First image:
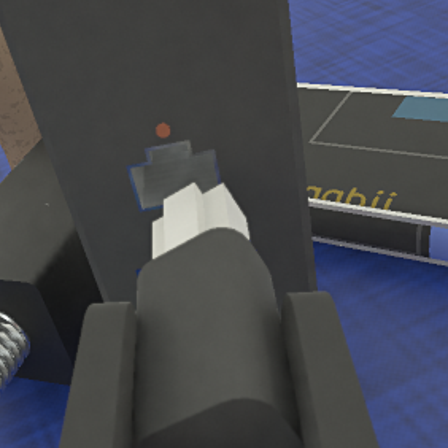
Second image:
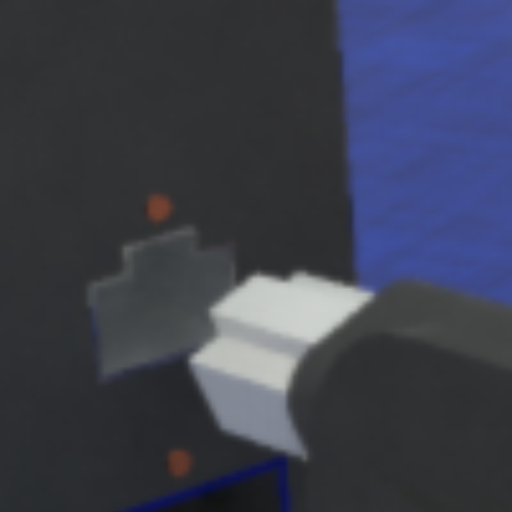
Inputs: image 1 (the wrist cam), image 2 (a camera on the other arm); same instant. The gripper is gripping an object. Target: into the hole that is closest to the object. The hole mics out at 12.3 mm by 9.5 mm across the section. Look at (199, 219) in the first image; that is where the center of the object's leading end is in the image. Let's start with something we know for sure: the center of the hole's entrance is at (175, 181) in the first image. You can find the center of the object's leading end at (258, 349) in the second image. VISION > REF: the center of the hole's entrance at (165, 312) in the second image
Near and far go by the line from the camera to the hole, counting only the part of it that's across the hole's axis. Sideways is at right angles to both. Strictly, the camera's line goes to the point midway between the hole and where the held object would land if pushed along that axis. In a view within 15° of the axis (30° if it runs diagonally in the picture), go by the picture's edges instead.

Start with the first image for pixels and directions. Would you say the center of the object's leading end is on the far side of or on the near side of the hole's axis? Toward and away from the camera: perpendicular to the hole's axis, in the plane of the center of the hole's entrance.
far side

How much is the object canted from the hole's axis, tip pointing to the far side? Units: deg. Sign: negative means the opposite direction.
4

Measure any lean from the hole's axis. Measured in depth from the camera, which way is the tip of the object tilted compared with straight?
Away from the camera

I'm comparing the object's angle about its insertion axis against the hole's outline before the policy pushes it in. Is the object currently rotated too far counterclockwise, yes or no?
Yes.

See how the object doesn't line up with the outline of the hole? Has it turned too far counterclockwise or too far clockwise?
counterclockwise

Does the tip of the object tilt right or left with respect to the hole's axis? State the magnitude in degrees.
left, 1°

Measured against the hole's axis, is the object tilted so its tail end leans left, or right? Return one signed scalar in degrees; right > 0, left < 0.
1
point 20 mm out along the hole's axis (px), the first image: (176, 263)
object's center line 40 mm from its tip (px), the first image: (216, 422)
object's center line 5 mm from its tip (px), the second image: (295, 361)
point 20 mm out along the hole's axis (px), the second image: (309, 378)
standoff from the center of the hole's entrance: 8.4 mm
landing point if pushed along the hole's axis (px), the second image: (199, 322)
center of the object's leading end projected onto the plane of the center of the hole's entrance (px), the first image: (197, 187)
